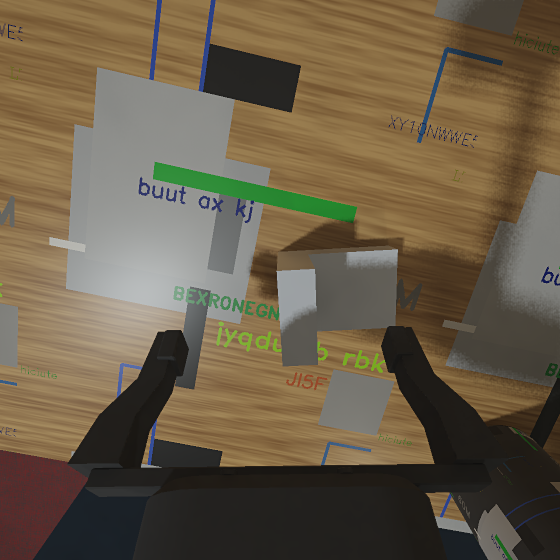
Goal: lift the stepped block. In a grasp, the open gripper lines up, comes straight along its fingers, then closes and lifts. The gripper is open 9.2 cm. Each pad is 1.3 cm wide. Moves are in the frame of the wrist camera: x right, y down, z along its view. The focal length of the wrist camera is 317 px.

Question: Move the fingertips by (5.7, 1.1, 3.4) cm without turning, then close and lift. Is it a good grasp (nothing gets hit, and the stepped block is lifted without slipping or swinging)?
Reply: No.
